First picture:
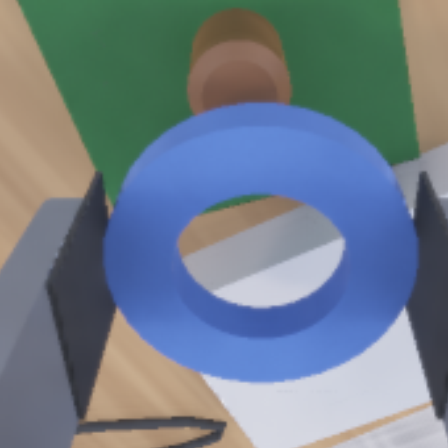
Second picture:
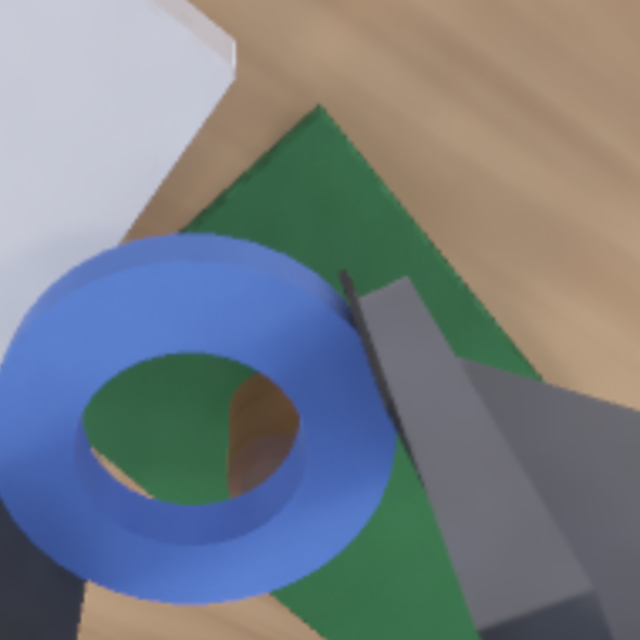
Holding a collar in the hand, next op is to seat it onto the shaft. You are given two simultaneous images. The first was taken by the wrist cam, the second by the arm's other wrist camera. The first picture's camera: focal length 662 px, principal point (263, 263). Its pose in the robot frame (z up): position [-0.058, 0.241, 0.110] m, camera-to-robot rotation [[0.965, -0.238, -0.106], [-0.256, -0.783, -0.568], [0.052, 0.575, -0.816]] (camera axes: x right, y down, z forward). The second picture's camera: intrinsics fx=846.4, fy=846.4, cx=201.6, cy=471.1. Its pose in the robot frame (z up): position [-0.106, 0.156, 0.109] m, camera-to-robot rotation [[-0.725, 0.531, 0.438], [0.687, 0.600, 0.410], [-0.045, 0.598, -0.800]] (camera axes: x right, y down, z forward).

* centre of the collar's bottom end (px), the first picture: (261, 241)
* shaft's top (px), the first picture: (239, 97)
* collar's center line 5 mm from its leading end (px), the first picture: (261, 261)
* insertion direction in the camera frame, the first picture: [-0.05, -0.58, 0.82]
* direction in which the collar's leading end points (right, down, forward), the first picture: [0.00, -0.58, 0.82]
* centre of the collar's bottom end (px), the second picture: (191, 418)
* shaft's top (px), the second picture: (283, 489)
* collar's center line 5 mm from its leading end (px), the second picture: (191, 444)
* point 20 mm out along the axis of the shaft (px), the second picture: (288, 603)
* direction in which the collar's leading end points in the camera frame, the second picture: [0.00, -0.58, 0.82]
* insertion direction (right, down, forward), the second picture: [0.04, -0.60, 0.80]
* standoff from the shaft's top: 7.3 mm
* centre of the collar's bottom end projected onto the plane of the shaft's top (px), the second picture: (194, 384)
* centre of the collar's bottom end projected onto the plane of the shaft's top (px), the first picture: (258, 215)
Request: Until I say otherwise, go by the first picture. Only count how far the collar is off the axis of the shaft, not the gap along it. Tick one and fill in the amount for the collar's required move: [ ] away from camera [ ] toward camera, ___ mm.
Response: Toward camera, 18.7 mm
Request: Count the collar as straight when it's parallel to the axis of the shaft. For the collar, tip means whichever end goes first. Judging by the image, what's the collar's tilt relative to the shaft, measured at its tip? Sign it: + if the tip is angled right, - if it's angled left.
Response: 3°
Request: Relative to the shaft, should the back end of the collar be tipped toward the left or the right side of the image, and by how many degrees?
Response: Toward the right side, 3 degrees
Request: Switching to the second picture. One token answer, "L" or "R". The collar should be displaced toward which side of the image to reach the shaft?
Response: R
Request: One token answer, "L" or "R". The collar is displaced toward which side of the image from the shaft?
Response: L
